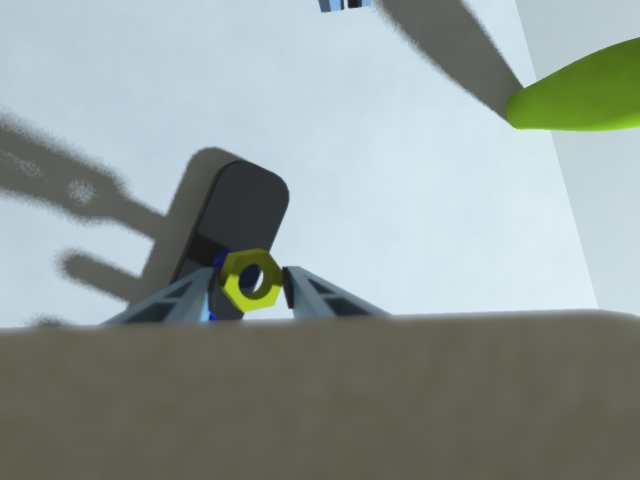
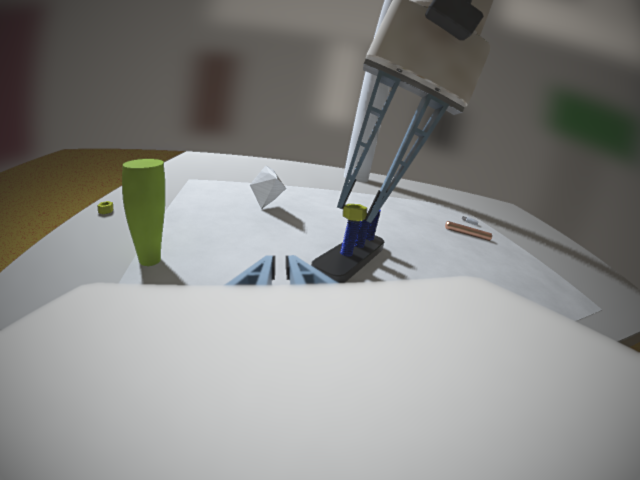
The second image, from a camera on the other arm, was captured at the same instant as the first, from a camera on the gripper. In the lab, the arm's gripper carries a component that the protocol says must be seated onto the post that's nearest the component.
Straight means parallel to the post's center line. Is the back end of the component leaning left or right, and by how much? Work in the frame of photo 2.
Left, 5.8°
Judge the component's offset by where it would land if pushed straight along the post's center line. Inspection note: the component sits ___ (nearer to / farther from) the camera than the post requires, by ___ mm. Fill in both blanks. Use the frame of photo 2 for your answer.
Farther from, 0.9 mm
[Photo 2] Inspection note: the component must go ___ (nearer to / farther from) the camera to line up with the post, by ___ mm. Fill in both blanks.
Nearer to, 0.9 mm
